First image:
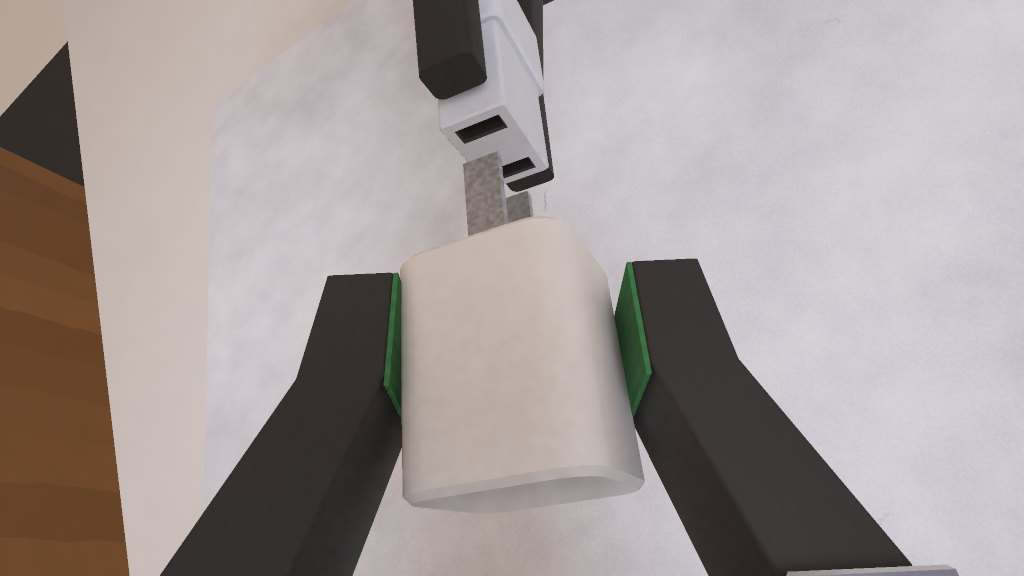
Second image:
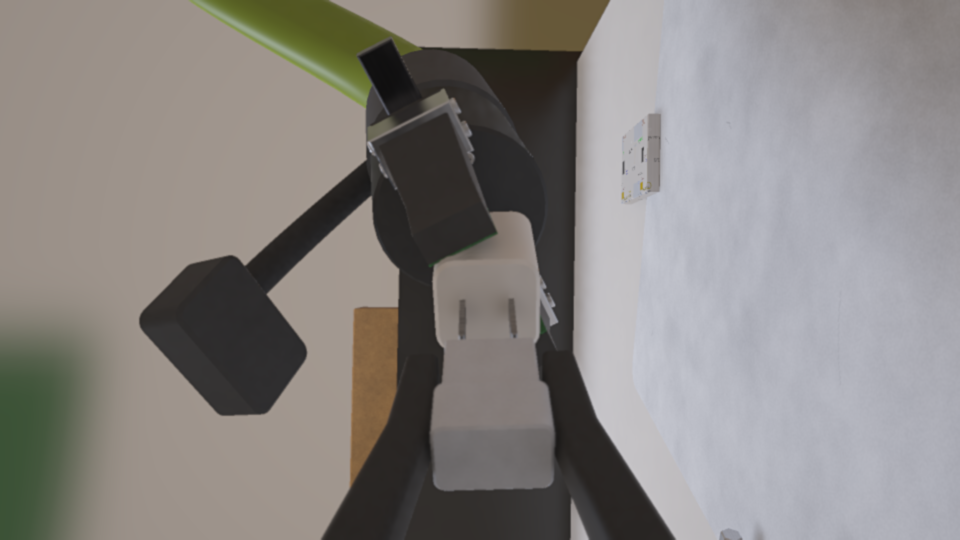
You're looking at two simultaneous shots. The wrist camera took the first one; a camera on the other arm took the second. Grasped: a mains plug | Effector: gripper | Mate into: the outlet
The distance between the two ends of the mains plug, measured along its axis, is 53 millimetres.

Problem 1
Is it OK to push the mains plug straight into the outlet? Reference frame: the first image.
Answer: Yes. It's lined up and straight, so slide it straight in.
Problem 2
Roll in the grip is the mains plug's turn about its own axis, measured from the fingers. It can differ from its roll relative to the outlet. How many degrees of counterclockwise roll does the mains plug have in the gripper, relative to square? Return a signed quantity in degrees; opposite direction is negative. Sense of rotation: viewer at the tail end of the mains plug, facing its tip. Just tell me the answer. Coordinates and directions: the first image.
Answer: 23.1
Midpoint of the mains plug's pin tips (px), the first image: (498, 178)
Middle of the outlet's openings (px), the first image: (497, 150)
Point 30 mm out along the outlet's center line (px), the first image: (513, 301)
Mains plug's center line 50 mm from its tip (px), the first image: (528, 474)
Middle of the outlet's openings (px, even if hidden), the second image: (490, 360)
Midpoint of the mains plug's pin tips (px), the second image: (488, 345)
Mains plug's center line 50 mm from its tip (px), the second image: (485, 257)
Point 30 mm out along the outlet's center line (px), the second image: (488, 299)
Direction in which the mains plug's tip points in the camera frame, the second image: [0.01, 0.44, -0.90]
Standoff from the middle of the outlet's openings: 6.4 mm
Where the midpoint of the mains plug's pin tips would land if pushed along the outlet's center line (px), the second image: (488, 360)
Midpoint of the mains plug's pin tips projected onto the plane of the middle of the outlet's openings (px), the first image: (495, 149)
